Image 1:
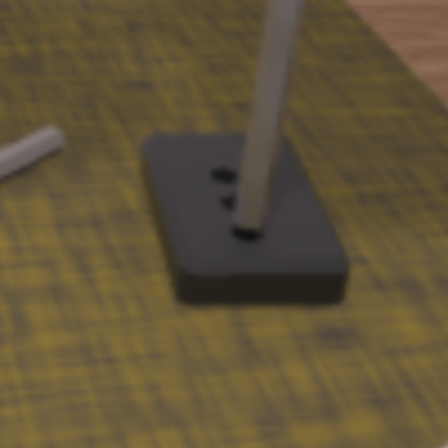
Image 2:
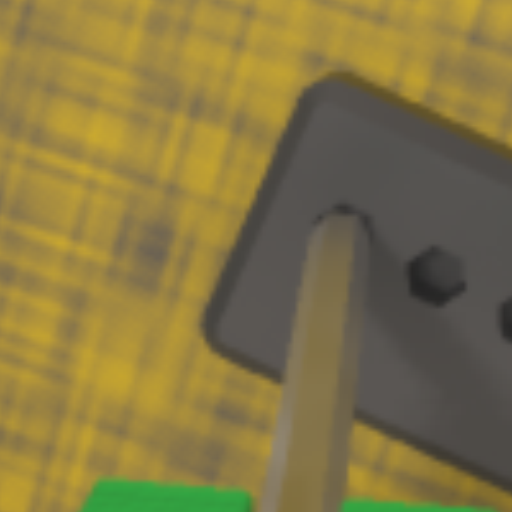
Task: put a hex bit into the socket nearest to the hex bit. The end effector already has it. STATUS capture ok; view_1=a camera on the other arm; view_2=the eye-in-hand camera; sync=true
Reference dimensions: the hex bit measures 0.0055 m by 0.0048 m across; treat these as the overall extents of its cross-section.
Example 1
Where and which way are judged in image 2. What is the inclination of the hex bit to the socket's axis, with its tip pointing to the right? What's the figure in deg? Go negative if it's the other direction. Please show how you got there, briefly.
Tip at (340, 237)
50 mm back along its center line: (307, 474)
If it were straight, that would be at (228, 384)
The difference has a component of 75.1 px to the right
At about 14.48 px/mm, that's 75.1 / 14.48 = 5.2 mm
Its tail end leans asin(5.2 / 50) = 6° that way, so its tip points to the left
Final answer: -6

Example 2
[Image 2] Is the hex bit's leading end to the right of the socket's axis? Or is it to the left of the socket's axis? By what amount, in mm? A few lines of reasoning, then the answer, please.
Tip at (340, 237), socket at (344, 233)
Gap along the axis ≈ 1.5 mm
Pushed straight in, it lands at (343, 234)
Its miss has a component of 1.4 px to the left
Scale that way ≈ 10.82 px/mm
Offset = 1.4 / 10.82 = 0.1 mm
Final answer: 0.1 mm left

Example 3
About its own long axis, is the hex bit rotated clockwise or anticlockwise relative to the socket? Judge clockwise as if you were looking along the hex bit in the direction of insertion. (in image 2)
Anticlockwise

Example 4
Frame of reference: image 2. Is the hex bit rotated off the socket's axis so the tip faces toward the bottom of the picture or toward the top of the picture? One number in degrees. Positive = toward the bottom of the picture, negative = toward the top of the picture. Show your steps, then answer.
Tip at (340, 237)
50 mm back along its center line: (307, 474)
If it were straight, that would be at (228, 384)
The difference has a component of 90.4 px toward the bottom of the picture
At about 14.1 px/mm, that's 90.4 / 14.1 = 6.4 mm
Its tail end leans asin(6.4 / 50) = 7° that way, so its tip points toward the top of the picture
Final answer: -7

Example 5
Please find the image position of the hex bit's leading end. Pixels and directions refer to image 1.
(249, 225)

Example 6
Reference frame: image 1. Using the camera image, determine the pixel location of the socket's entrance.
(247, 232)

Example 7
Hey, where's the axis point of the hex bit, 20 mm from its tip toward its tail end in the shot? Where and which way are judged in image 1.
(268, 108)

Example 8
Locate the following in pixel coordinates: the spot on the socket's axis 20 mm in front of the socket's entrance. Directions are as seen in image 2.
(308, 281)

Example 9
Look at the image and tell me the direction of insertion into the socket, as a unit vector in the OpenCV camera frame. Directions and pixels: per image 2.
[0.10, -0.19, 0.98]

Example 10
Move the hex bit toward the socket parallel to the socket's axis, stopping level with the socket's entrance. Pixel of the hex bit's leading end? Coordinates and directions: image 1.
(247, 232)
